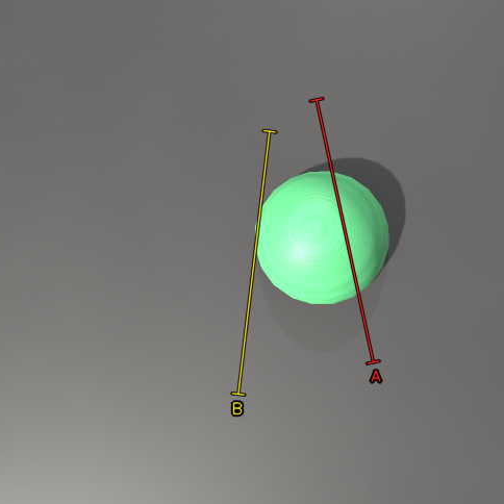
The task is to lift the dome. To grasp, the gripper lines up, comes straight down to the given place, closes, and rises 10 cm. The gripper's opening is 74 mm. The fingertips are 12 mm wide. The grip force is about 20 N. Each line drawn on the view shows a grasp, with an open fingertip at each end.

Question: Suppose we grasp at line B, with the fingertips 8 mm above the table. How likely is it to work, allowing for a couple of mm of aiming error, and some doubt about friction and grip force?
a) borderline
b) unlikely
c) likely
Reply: b
